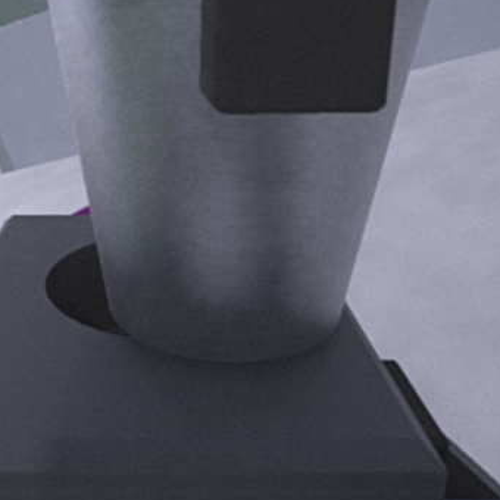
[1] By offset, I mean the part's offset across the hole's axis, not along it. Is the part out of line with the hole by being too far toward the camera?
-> Yes
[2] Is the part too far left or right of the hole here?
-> right
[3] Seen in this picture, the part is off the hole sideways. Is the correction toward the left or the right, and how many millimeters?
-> Toward the left, 7.3 mm
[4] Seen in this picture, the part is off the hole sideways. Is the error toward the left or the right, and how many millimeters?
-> Toward the right, 7.3 mm
